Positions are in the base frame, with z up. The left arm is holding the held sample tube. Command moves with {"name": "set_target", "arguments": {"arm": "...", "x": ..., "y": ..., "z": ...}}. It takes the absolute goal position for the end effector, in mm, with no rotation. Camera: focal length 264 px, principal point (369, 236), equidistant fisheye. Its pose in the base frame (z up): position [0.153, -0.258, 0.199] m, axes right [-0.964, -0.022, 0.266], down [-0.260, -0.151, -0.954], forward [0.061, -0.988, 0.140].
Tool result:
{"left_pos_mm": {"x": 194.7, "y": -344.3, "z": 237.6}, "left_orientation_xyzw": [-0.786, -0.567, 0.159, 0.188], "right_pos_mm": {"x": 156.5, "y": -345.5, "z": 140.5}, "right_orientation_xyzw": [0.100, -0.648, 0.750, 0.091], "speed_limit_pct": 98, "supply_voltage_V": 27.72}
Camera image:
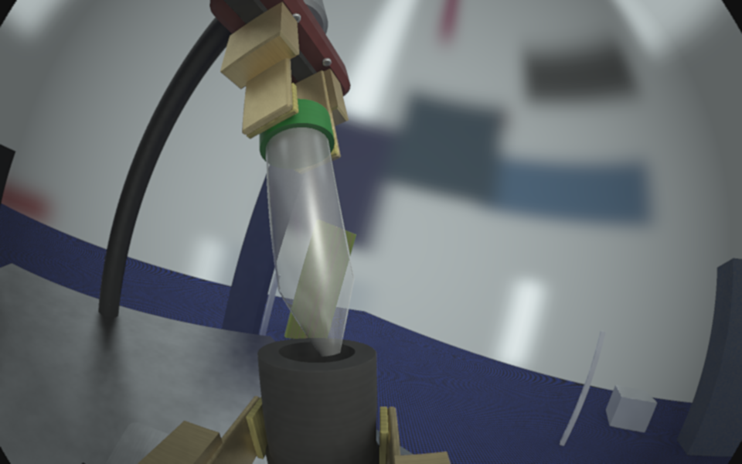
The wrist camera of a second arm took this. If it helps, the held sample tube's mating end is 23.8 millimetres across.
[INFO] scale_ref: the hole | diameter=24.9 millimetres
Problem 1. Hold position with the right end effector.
{"name": "set_target", "arguments": {"arm": "right", "x": 156.5, "y": -345.5, "z": 140.5}}
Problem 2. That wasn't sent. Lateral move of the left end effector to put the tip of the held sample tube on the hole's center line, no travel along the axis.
{"name": "set_target", "arguments": {"arm": "left", "x": 199.9, "y": -349.9, "z": 236.2}}
